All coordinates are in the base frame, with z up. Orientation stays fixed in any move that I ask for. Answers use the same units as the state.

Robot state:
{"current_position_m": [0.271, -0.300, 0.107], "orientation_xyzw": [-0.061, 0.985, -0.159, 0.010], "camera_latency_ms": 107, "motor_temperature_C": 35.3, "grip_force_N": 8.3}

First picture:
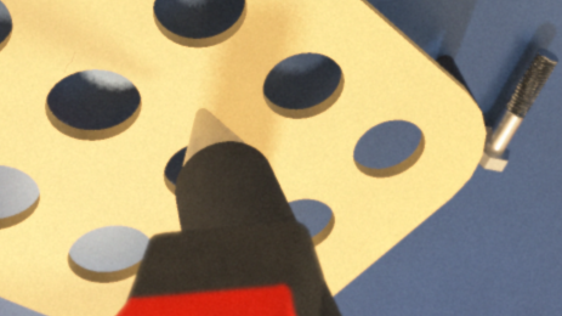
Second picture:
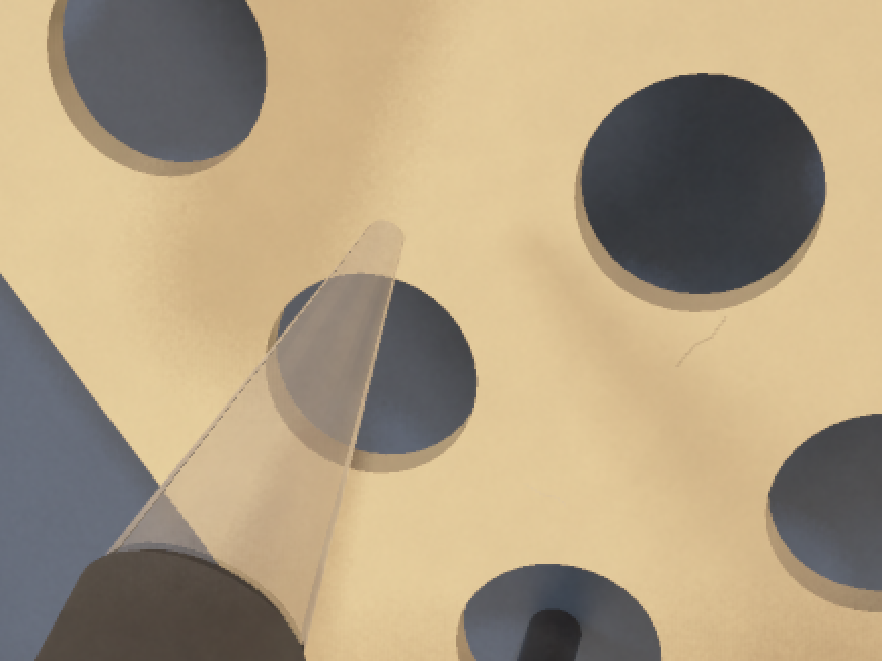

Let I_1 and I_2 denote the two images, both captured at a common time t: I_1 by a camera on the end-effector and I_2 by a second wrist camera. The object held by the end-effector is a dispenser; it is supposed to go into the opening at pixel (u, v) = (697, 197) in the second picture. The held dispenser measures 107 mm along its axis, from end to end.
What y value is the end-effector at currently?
-0.300

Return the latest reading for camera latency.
107 ms
